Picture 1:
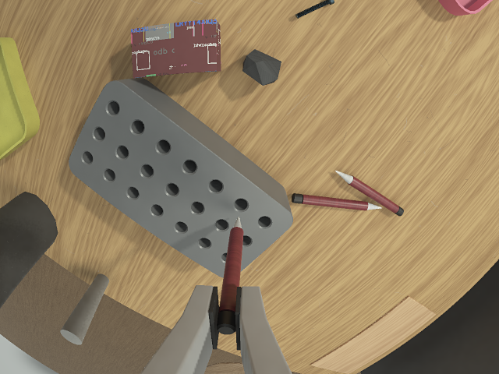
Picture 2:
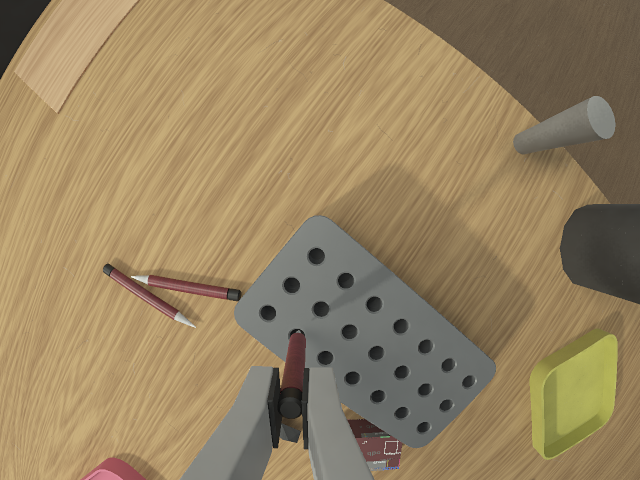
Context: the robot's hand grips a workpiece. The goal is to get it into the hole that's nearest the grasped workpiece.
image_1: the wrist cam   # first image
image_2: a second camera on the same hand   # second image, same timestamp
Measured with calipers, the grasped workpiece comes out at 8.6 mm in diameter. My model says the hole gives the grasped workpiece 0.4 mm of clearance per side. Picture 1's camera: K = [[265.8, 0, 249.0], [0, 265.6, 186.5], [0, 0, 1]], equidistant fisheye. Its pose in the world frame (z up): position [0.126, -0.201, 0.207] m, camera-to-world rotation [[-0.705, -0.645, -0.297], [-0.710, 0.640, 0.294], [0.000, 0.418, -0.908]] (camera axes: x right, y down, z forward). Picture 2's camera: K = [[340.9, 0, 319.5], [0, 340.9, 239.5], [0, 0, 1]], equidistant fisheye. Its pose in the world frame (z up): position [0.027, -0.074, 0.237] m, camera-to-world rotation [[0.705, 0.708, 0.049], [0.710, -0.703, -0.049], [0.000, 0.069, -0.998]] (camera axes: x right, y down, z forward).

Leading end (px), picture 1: (238, 217)
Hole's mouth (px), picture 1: (240, 205)
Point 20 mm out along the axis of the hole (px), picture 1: (239, 220)
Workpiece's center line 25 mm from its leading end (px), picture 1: (236, 239)
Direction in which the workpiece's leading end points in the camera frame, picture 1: [0.03, -0.45, 0.89]
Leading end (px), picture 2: (298, 330)
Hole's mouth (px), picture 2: (297, 336)
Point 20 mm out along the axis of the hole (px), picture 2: (294, 349)
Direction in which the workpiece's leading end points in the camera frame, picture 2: [-0.03, -0.03, 1.00]
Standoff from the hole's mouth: 6.2 mm
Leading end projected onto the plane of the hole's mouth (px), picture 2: (299, 327)
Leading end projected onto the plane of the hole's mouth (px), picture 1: (238, 212)

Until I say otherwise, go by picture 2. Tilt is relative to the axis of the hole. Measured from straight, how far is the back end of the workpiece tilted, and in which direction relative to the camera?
2°, toward the camera

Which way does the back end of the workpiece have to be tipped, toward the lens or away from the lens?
Away from the lens

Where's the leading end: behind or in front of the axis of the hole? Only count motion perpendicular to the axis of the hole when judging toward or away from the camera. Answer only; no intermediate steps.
In front

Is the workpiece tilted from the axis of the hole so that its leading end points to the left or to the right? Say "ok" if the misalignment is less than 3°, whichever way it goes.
ok

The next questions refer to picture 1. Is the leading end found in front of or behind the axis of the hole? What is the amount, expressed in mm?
6.0 mm behind

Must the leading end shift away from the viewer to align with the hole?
No
